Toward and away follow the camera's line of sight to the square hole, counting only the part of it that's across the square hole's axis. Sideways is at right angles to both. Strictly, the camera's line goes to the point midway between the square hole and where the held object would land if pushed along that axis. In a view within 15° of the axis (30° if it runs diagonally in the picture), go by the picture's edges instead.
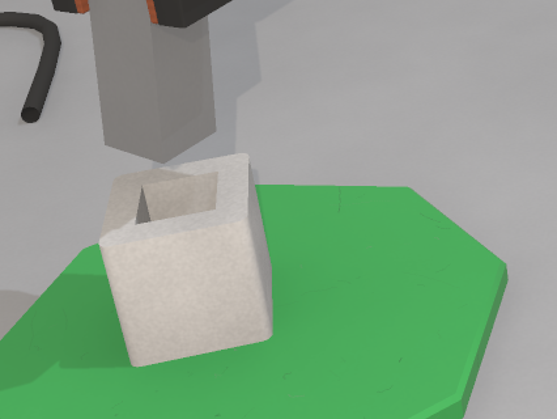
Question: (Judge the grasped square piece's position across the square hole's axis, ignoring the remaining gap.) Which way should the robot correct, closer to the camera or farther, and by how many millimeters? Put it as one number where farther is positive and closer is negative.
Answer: -3.6 mm

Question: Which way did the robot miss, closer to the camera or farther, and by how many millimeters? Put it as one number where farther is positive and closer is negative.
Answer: +3.6 mm

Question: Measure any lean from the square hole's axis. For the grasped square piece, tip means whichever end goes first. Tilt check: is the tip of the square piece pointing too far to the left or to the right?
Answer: left

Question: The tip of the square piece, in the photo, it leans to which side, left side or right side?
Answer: left
